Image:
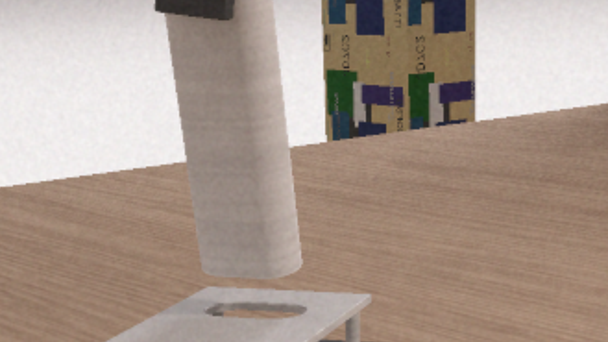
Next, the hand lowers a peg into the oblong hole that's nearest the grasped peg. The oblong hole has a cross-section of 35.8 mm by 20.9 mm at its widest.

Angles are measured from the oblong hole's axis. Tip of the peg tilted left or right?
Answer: Right

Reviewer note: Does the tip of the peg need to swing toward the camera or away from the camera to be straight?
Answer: The tip needs to swing 11° toward the camera.

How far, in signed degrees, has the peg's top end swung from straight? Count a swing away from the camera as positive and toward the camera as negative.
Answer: -11°
